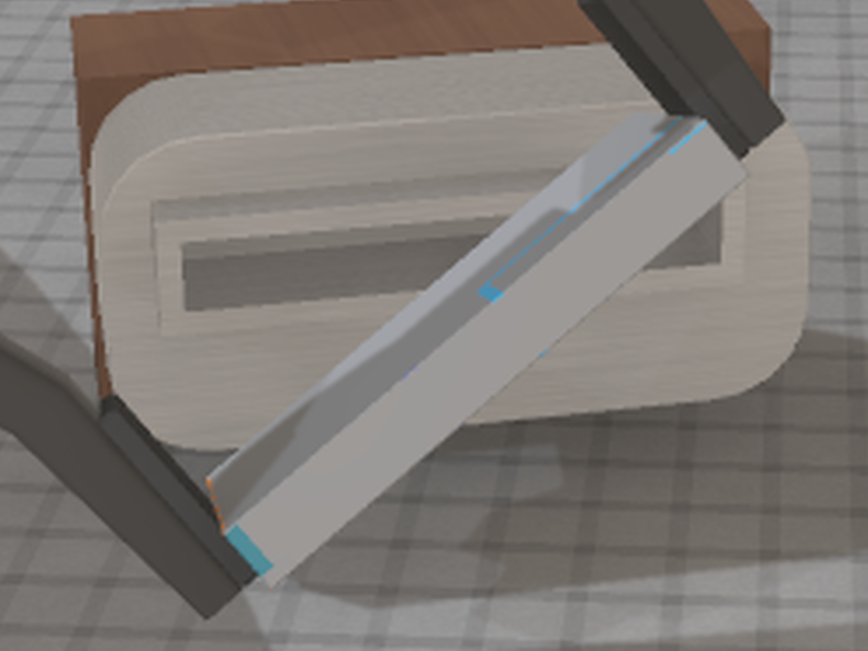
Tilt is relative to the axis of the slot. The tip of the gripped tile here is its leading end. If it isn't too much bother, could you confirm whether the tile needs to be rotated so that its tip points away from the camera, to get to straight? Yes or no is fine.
No

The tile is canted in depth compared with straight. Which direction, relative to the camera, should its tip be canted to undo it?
Toward the camera

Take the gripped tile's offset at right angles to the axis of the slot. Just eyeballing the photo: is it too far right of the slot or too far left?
It's too far left.

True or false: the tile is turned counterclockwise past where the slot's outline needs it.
True

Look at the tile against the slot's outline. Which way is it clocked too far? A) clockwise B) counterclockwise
B
